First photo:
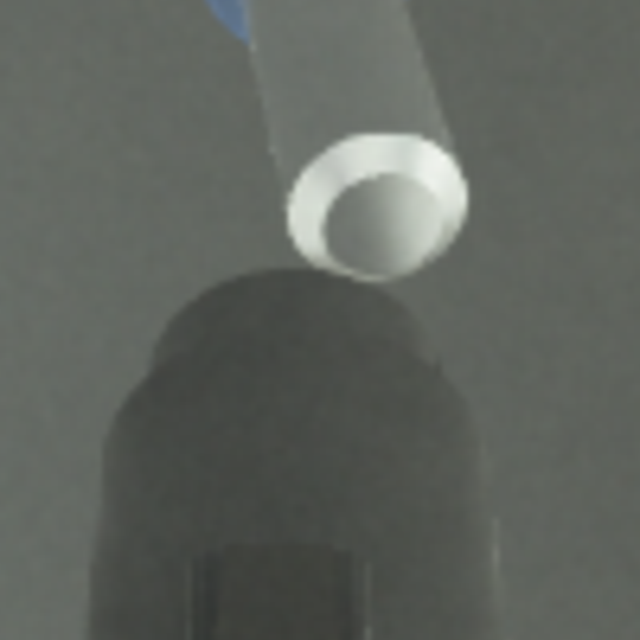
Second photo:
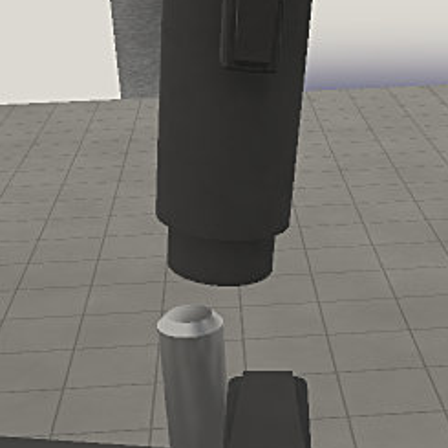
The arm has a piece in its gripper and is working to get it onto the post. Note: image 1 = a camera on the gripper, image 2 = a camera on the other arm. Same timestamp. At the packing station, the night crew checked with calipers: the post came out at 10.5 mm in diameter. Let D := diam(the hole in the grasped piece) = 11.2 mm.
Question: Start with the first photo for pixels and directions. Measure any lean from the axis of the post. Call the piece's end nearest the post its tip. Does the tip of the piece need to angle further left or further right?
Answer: Further left
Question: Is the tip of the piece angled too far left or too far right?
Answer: Too far right
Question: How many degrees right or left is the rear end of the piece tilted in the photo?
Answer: 7° left.
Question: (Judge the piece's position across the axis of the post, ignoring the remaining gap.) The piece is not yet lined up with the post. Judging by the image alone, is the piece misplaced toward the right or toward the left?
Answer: Toward the left
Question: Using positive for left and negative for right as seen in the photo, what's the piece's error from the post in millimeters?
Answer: +7.0 mm
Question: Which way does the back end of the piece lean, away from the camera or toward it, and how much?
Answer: Toward the camera, 3 degrees.
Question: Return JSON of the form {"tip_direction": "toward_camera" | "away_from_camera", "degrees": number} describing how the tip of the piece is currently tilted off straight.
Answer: {"tip_direction": "away_from_camera", "degrees": 3}
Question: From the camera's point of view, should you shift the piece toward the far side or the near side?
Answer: The near side
